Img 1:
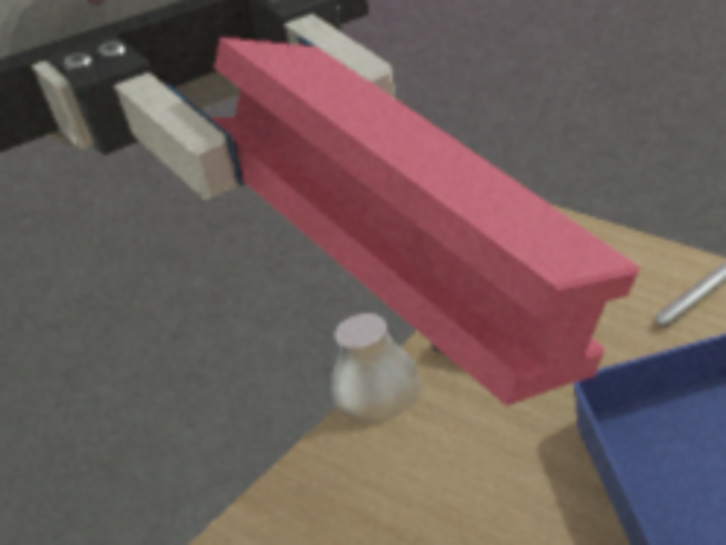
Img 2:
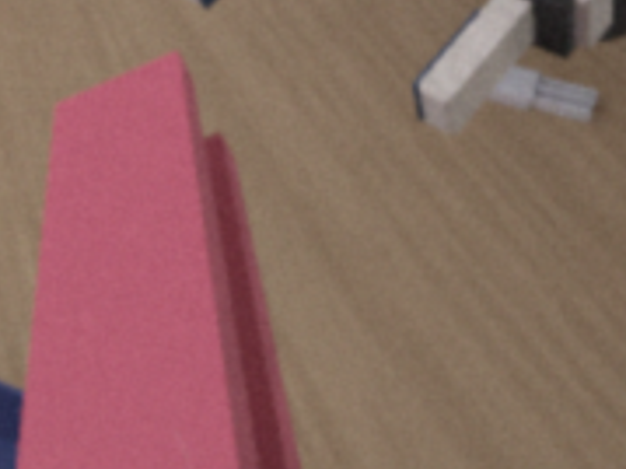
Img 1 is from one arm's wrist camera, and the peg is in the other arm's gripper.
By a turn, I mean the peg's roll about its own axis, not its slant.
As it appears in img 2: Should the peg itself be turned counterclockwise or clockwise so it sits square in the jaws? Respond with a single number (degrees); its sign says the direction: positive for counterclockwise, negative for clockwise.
-25

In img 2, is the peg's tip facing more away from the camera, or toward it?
Away

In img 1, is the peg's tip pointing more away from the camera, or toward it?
Toward
